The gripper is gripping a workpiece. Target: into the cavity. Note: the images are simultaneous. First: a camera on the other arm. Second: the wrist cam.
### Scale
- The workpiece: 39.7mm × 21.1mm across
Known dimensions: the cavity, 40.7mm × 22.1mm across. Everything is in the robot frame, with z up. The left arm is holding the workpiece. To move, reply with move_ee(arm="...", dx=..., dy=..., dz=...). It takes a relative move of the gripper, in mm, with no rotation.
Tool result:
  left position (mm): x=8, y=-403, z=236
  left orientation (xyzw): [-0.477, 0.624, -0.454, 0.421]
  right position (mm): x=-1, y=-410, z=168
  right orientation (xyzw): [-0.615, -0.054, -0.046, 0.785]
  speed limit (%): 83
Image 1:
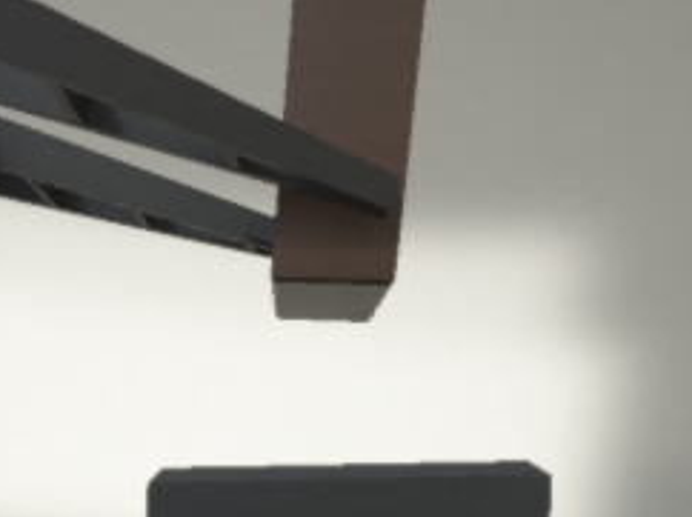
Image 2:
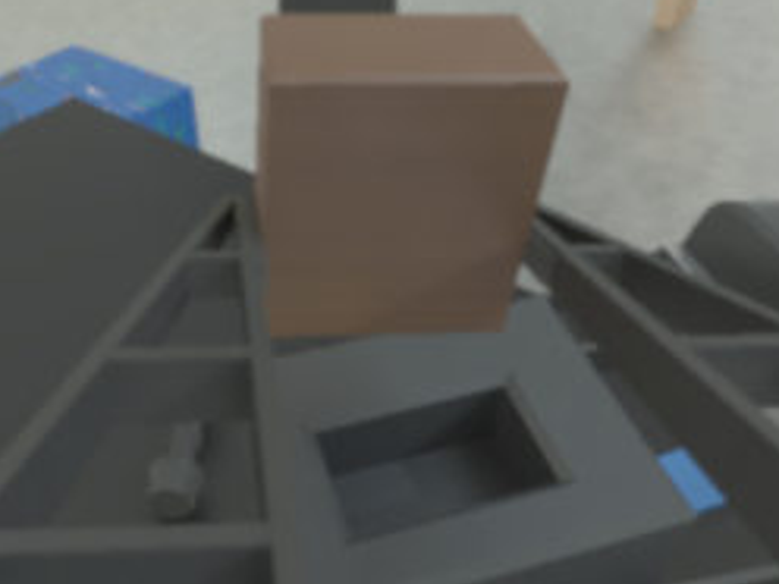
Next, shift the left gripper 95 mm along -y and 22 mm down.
move_ee(arm="left", dx=0, dy=-95, dz=-22)
